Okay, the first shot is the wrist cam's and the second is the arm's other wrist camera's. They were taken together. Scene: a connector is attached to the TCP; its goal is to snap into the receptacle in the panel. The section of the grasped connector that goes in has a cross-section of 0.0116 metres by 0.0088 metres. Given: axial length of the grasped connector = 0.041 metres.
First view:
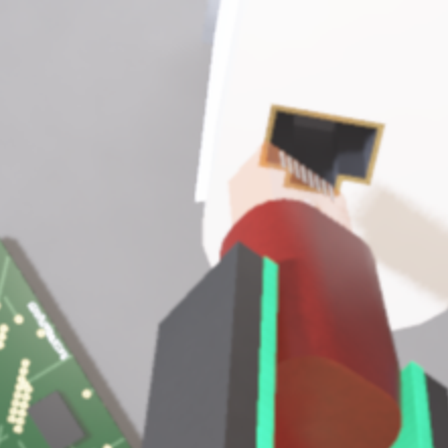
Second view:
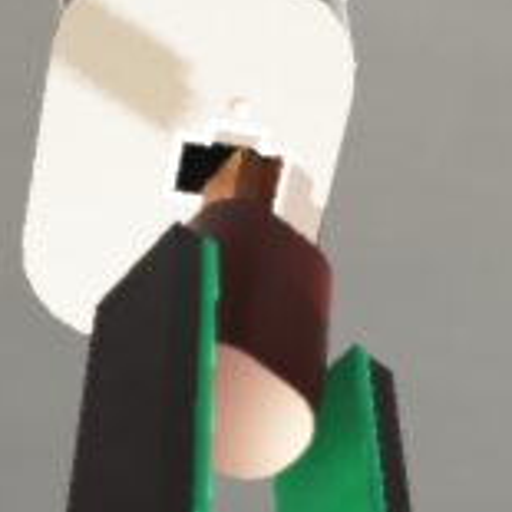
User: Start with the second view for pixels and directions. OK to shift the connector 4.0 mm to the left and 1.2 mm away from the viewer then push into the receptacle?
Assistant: Not yet. Swing the connector's back end 5.1 deg to the right, pivoting on its tip. Twist it 28.8 deg anticlockwise, as seen from its back end. Then make that move, and guide it straight in.

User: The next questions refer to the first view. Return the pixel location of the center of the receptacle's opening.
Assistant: (321, 144)

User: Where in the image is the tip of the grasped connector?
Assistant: (286, 187)

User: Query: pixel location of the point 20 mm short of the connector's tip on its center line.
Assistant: (301, 286)

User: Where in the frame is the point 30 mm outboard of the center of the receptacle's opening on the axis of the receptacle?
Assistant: (323, 286)

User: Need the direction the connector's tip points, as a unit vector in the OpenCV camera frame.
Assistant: [-0.10, -0.55, 0.83]

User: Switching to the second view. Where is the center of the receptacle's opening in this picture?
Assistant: (228, 174)

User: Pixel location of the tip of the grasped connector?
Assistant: (264, 197)

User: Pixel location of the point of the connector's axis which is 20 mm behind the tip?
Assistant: (249, 289)

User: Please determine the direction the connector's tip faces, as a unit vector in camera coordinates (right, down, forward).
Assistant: [0.08, -0.49, 0.87]

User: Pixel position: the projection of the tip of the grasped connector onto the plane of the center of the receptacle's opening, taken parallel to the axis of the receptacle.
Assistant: (263, 164)

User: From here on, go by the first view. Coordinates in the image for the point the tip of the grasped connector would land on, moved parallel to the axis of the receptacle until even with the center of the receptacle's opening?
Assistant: (287, 154)

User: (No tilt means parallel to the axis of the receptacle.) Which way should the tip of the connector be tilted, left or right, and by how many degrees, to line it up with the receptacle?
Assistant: Right, 5.2 degrees

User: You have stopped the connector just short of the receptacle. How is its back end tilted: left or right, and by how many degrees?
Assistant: Right, 5.2°

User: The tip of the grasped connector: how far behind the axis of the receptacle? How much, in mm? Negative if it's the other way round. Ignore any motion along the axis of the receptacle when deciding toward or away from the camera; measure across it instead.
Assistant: 1.2
